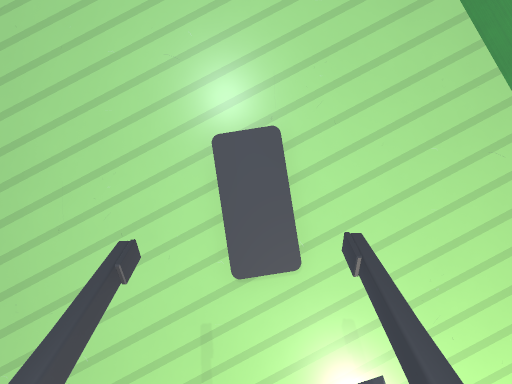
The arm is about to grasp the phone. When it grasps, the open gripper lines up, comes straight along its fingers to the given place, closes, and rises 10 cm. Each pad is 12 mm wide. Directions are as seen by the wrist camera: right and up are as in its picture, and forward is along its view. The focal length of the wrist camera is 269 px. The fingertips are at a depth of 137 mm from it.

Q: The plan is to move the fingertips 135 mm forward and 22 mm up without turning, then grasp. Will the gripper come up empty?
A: No.

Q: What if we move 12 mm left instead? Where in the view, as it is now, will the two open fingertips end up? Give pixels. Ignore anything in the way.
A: (114, 248) and (318, 241)

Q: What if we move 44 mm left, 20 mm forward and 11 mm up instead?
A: (79, 221) and (256, 215)

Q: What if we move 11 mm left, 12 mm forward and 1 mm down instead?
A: (128, 245) and (316, 239)

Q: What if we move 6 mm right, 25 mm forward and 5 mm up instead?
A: (167, 231) and (339, 225)

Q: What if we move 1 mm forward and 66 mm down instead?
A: (139, 375) and (342, 369)

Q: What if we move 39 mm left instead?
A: (62, 248) and (265, 241)

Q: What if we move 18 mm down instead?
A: (138, 283) and (342, 276)
